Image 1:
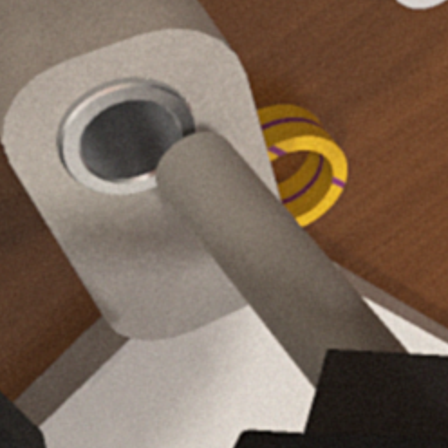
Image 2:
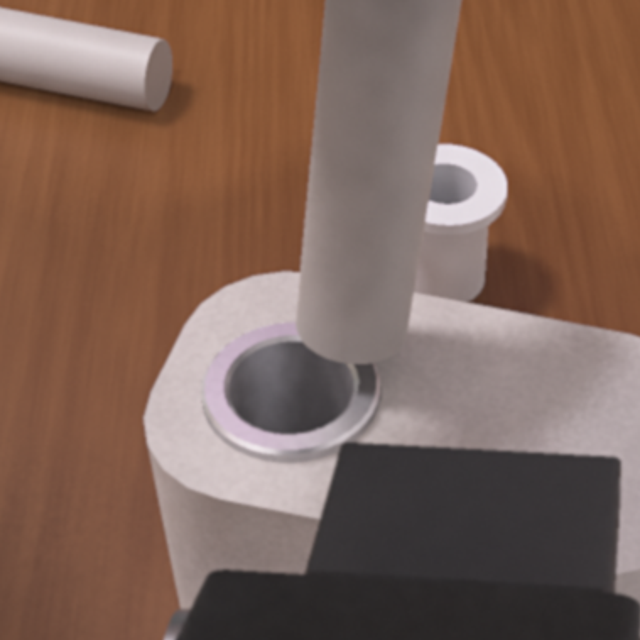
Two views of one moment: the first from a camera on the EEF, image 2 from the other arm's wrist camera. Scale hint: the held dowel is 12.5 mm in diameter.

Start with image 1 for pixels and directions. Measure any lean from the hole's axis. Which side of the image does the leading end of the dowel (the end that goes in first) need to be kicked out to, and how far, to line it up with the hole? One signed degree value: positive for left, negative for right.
-6.8°
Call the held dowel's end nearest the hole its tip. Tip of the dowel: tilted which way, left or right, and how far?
6.8° to the left
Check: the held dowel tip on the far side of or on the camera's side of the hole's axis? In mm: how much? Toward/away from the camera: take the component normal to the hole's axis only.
5.8 mm to the far side
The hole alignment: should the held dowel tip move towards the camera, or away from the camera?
towards
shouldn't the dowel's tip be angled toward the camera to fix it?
no
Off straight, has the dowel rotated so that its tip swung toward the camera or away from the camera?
Toward the camera
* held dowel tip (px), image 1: (194, 166)
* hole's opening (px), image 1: (132, 142)
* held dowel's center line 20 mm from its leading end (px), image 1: (266, 253)
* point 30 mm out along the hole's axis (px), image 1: (209, 283)
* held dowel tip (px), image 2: (351, 326)
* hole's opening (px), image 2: (291, 383)
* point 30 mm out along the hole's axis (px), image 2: (275, 175)
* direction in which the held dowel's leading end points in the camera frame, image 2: [-0.20, 0.73, 0.65]
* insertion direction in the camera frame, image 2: [-0.10, 0.66, 0.74]
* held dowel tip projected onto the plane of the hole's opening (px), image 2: (352, 349)
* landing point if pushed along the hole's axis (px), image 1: (185, 151)
